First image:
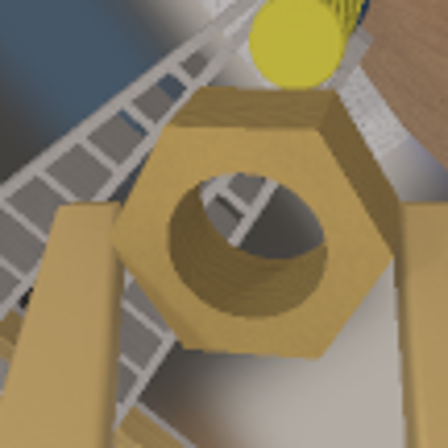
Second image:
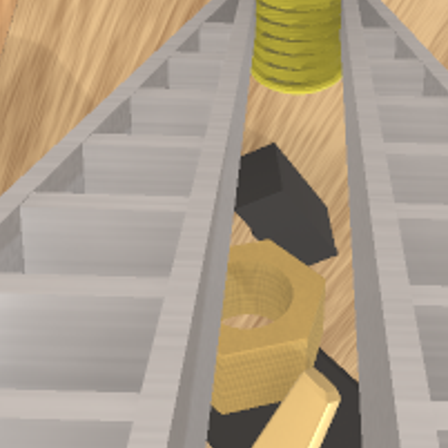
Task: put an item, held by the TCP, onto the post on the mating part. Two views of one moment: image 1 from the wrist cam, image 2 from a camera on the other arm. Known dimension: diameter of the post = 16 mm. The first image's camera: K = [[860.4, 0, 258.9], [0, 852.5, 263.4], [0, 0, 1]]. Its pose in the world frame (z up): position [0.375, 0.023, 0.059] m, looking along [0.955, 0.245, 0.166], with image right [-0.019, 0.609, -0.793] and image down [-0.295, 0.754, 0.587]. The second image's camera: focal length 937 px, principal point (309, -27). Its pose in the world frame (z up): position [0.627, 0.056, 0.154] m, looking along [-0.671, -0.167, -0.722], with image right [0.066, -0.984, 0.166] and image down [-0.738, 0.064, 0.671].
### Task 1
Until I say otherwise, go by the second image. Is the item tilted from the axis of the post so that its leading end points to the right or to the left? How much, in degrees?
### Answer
0.5 degrees right
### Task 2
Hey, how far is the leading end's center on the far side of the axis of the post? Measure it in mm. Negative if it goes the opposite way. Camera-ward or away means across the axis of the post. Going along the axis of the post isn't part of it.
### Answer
-5
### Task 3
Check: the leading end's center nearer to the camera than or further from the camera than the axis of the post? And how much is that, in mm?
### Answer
5 mm nearer
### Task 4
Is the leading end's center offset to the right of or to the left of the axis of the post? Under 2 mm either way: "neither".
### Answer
left
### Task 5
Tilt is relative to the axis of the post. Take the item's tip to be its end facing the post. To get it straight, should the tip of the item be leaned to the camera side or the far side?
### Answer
Lean it 4.1° to the camera side.
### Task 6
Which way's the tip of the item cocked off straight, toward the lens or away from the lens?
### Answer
Away
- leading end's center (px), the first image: (271, 196)
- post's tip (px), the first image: (296, 43)
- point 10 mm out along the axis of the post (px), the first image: (288, 55)
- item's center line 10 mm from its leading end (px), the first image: (253, 233)
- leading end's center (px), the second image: (247, 293)
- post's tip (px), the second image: (297, 66)
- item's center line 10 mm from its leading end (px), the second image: (247, 334)
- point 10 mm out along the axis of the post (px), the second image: (295, 116)
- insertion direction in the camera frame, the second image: [0.03, -0.87, -0.50]
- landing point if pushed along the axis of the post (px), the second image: (245, 83)
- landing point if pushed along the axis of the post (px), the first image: (312, 98)
